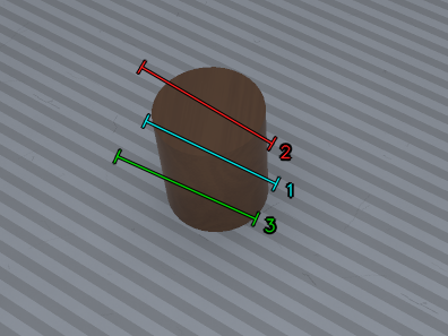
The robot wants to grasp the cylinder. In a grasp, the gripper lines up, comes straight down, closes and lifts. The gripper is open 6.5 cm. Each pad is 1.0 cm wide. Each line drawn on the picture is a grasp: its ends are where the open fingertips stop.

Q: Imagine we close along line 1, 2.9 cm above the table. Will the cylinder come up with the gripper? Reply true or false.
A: true
